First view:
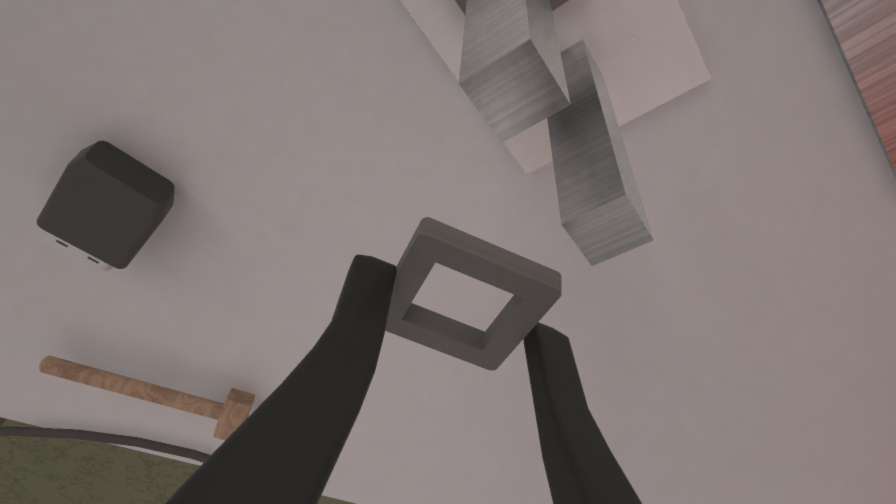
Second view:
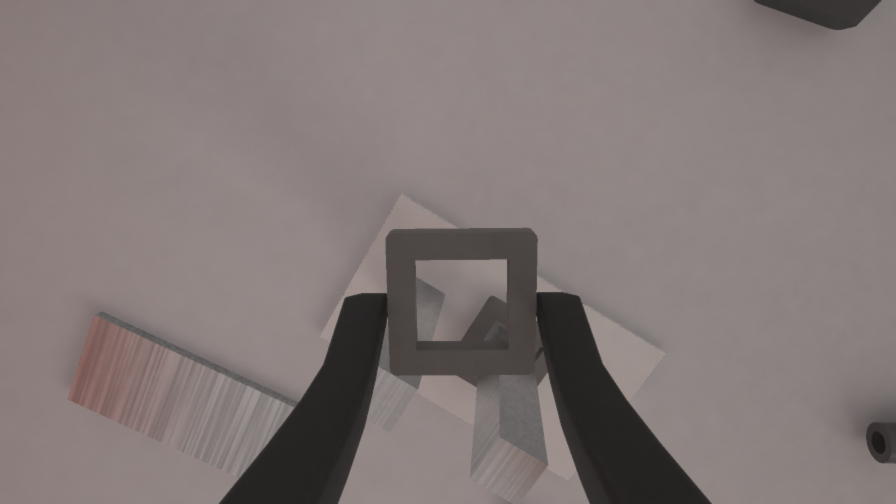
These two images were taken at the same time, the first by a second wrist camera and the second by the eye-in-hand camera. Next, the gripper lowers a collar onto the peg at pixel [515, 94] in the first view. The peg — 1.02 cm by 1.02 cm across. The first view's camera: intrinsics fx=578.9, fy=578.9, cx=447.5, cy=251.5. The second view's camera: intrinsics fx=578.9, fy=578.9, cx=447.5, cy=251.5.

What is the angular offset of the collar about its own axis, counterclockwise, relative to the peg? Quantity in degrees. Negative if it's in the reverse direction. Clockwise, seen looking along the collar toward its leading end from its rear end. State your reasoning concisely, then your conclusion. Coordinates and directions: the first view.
Across its leading end, its midline runs from (397, 263) to (527, 316)
Matched to the peg, that would run from (421, 242) to (501, 332)
So it's rolled about 31° counterclockwise
So: 31

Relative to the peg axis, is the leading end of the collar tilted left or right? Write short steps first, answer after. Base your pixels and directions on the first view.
Leading end at (463, 290)
10 mm back along its center line: (456, 338)
If it were straight, that would be at (461, 338)
The difference has a component of 5.2 px left
At about 6.67 px/mm, that's 5.2 / 6.67 = 0.8 mm
Its rear end leans asin(0.8 / 10) = 5° that way, so its leading end points right
So: right

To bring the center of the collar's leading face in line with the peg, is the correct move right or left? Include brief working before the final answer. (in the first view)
Leading end at (463, 290), peg at (515, 94)
Gap along the axis ≈ 1.9 mm
Pushed straight on, it lands at (464, 282)
Its miss has a component of 46.8 px left
Scale that way ≈ 6.91 px/mm
Offset = 46.8 / 6.91 = 6.8 mm
So: right

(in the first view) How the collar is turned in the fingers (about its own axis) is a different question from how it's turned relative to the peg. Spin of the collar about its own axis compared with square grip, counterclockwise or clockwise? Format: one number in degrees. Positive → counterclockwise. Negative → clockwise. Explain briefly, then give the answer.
Across its leading end, its midline runs from (397, 263) to (527, 316)
Square in the fingers, that would run from (397, 263) to (527, 316)
So it's rolled about 0°
So: 0

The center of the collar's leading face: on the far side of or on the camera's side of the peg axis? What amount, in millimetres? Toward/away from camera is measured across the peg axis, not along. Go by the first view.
far side, 33.6 mm

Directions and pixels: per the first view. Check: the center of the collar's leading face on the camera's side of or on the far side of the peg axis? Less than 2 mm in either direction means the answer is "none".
far side
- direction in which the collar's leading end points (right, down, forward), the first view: [0.14, -0.67, 0.73]
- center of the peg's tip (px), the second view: (508, 472)
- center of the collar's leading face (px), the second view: (461, 298)
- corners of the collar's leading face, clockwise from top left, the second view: (388, 228), (534, 227), (531, 364), (392, 365)
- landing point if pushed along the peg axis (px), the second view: (462, 294)
